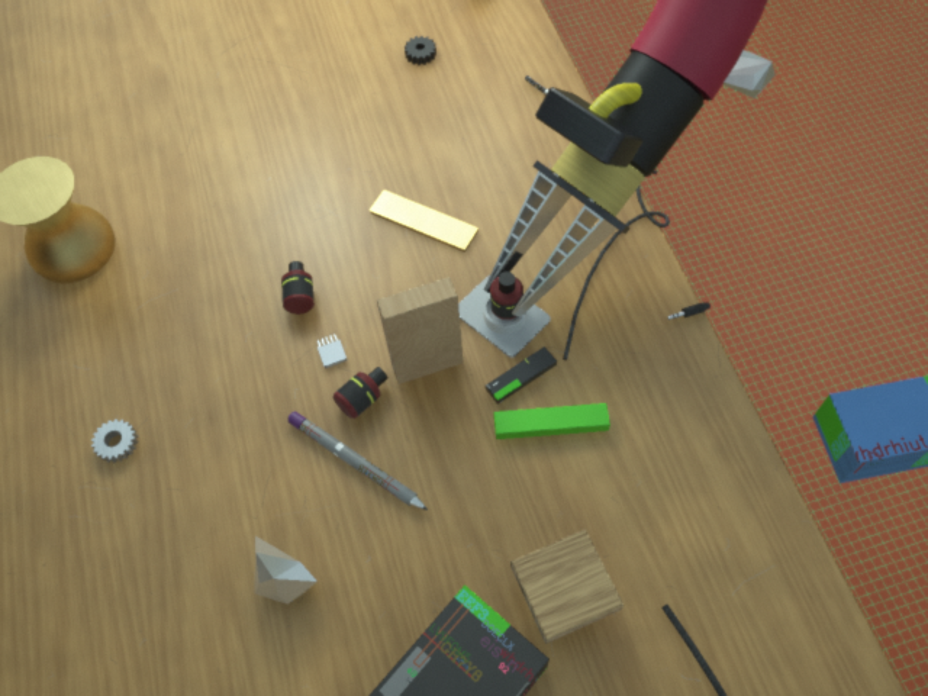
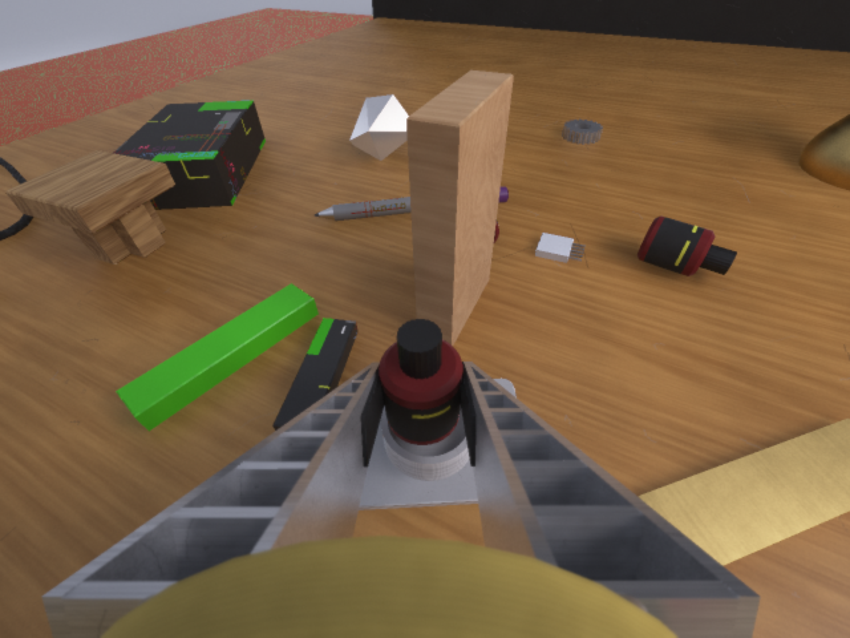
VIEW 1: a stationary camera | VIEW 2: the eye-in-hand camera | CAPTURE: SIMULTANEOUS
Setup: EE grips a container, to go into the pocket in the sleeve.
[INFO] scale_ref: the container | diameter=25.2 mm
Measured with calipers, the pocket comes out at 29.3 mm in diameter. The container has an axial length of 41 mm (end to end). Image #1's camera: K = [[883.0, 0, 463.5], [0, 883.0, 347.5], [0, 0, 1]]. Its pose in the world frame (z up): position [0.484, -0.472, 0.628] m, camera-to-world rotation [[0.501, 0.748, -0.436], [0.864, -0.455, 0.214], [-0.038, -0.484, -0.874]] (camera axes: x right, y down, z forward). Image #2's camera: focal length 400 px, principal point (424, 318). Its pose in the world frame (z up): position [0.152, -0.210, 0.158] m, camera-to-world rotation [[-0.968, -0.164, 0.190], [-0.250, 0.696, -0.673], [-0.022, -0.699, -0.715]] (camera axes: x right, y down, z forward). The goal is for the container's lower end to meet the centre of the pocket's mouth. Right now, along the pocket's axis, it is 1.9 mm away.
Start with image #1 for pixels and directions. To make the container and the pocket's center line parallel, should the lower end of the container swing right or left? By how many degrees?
0 deg
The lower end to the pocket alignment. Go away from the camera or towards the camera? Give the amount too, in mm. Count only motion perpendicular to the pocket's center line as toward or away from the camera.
Away, 1.4 mm
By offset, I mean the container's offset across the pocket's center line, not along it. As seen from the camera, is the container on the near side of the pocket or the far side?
near
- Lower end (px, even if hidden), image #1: (506, 307)
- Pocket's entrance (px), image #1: (504, 307)
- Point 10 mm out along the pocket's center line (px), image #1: (504, 300)
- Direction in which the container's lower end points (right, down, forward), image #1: [0.04, 0.48, 0.87]
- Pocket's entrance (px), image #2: (428, 417)
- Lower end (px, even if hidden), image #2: (423, 414)
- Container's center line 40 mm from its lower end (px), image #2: (419, 338)
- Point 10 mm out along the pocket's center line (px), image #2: (428, 401)
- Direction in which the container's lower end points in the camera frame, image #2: [0.02, 0.70, 0.72]
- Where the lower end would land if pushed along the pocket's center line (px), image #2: (423, 417)
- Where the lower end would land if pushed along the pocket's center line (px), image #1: (506, 308)
